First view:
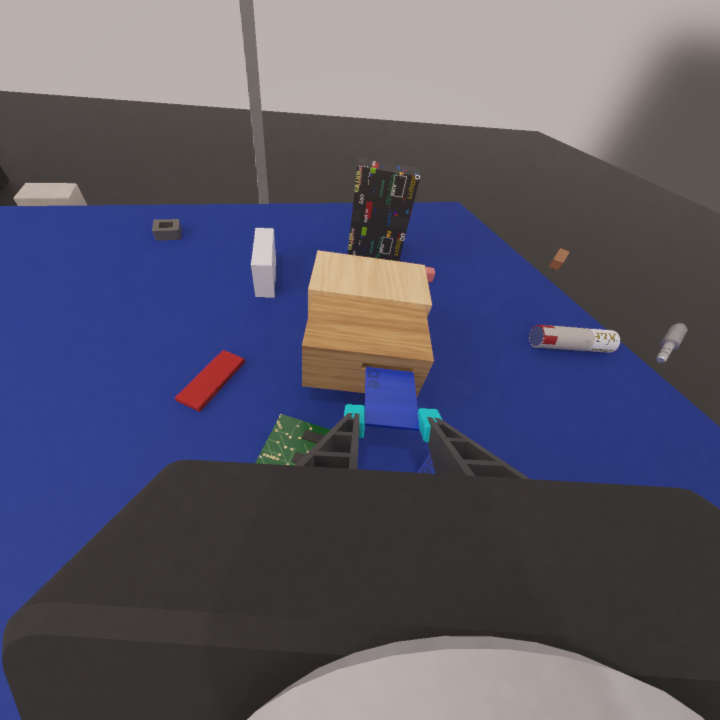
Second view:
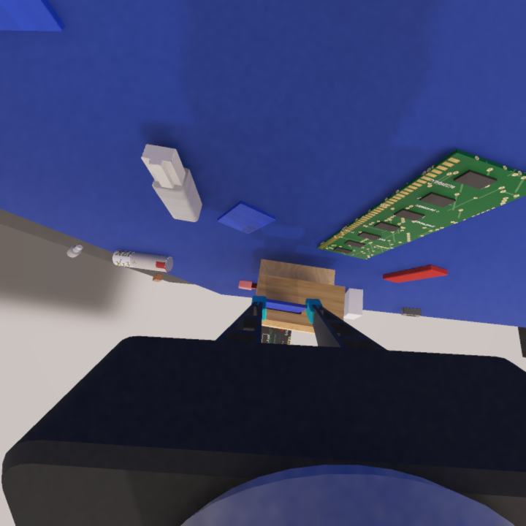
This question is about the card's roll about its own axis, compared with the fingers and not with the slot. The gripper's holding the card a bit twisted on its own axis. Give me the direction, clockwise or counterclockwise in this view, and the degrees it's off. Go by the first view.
Clockwise, 5.9°
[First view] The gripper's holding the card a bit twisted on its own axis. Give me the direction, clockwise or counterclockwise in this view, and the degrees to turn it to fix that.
Counterclockwise, 5.9°
